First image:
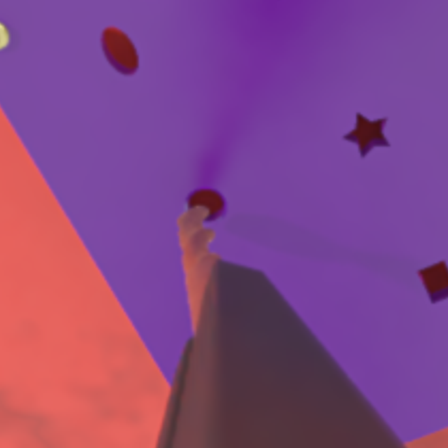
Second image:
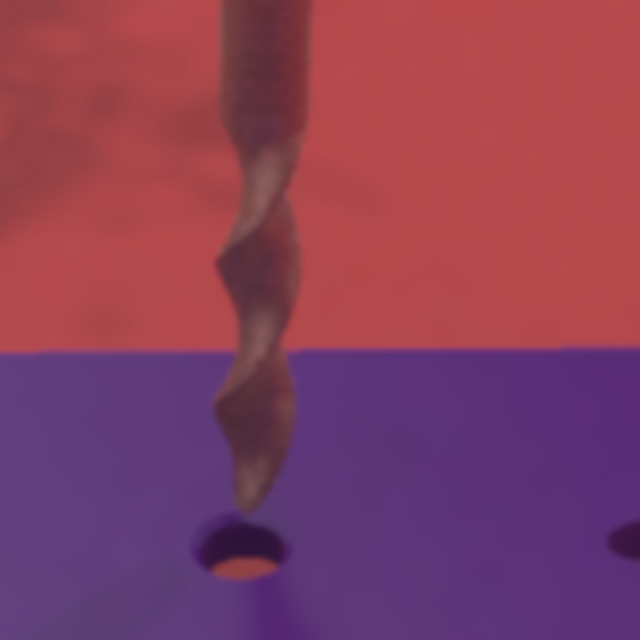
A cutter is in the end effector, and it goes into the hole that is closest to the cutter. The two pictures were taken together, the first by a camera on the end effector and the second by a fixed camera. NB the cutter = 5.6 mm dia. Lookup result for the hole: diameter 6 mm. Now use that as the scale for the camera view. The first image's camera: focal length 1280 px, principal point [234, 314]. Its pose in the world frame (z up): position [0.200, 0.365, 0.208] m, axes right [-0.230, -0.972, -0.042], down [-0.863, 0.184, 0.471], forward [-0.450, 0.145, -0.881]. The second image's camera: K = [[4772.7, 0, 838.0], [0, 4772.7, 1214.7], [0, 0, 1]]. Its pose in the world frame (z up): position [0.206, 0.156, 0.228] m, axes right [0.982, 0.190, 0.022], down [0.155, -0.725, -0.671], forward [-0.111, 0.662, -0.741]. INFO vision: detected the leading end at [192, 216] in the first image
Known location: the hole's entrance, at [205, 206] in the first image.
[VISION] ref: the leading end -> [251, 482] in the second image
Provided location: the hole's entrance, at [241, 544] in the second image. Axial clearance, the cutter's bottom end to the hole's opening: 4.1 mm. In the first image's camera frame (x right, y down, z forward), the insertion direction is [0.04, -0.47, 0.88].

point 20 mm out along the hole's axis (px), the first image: [197, 259]
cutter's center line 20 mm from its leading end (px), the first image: [199, 249]
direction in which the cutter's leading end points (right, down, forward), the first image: [-0.08, -0.31, 0.95]
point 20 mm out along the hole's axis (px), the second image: [220, 306]
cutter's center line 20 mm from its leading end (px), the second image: [257, 280]
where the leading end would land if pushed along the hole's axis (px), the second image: [255, 529]
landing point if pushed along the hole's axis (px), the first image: [194, 206]
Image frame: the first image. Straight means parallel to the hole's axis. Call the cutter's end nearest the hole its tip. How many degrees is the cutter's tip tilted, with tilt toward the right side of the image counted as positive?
-5°
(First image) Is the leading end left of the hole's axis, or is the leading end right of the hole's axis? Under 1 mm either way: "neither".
left
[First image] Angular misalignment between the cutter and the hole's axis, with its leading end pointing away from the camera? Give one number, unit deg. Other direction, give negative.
11
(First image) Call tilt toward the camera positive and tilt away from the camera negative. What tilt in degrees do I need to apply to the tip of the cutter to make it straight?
+11°
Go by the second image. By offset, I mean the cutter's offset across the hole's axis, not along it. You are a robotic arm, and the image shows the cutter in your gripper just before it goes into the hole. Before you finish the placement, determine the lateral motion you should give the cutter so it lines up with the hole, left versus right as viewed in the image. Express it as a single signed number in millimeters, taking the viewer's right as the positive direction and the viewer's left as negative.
-1.0 mm
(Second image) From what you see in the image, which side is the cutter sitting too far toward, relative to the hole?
The right
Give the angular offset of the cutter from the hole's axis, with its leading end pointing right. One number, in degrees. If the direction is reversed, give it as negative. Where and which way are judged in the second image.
-4
